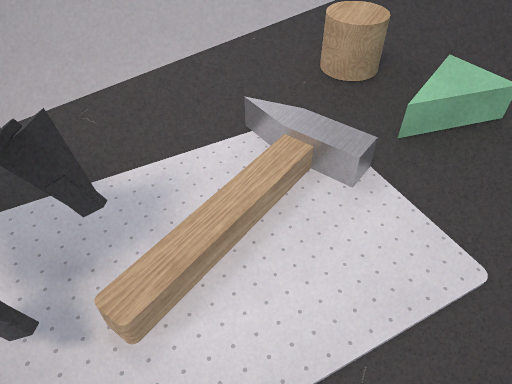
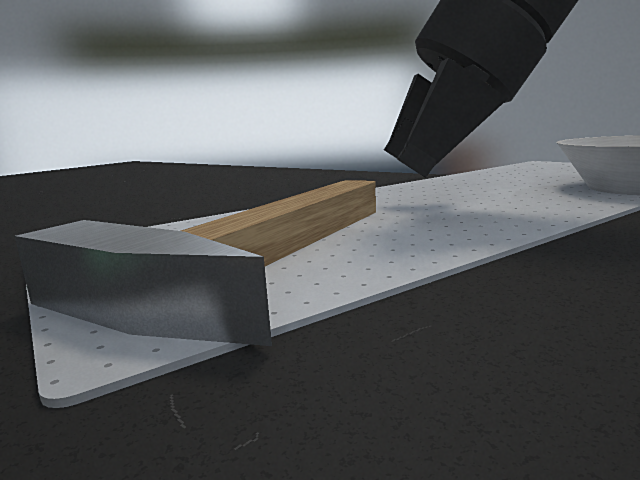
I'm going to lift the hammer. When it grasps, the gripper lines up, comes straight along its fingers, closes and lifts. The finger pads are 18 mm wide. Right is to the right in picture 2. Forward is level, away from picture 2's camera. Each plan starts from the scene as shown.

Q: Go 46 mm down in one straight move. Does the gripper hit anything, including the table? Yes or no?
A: Yes

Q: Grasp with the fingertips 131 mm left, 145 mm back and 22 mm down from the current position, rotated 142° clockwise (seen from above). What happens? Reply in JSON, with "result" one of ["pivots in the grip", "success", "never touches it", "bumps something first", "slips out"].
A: {"result": "bumps something first"}
